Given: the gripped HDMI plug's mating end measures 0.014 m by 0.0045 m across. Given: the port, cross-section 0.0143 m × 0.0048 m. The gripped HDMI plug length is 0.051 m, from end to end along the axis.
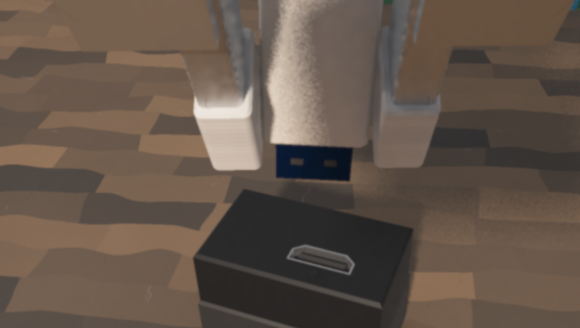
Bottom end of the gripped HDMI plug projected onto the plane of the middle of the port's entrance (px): (314, 278)
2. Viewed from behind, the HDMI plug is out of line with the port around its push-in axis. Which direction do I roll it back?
Clockwise
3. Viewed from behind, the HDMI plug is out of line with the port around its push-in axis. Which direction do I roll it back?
Clockwise
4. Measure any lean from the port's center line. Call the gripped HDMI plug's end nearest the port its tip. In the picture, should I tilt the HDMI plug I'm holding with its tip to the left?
No
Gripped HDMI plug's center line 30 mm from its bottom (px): (319, 26)
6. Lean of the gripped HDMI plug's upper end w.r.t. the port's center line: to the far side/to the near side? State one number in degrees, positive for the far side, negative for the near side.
-1
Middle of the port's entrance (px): (322, 258)
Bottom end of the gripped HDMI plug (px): (313, 173)
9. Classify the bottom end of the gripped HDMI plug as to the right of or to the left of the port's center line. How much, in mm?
Left, 1.7 mm
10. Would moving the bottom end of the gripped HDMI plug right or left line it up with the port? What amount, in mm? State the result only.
Right, 1.7 mm
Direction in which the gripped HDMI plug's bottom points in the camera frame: [-0.04, 0.75, 0.66]
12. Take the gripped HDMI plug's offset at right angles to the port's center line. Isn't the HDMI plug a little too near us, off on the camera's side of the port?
Yes
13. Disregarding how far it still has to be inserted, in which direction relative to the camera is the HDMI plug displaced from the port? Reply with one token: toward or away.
toward
